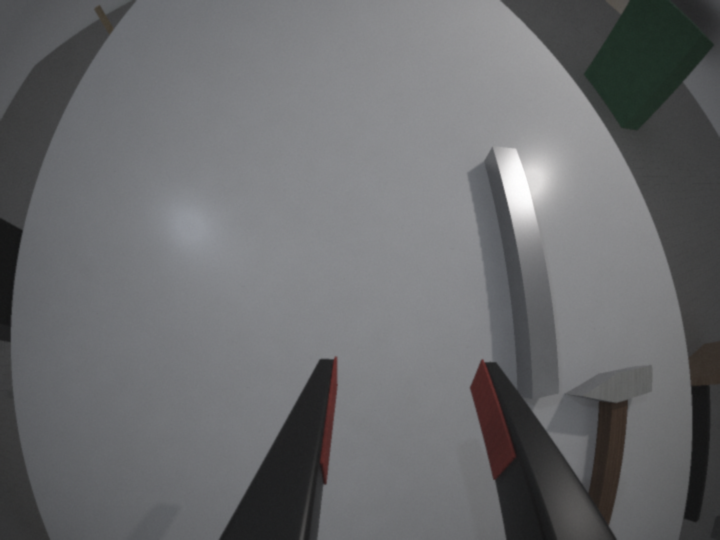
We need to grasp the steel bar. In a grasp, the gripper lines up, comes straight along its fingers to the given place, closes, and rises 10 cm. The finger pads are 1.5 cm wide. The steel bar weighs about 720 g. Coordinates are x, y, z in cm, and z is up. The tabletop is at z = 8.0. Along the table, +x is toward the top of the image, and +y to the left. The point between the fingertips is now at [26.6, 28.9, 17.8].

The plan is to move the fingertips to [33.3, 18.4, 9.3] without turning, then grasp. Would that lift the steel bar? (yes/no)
yes

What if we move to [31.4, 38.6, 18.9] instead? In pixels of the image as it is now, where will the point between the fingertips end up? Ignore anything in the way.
[155, 235]

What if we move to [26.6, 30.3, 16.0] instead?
[366, 372]
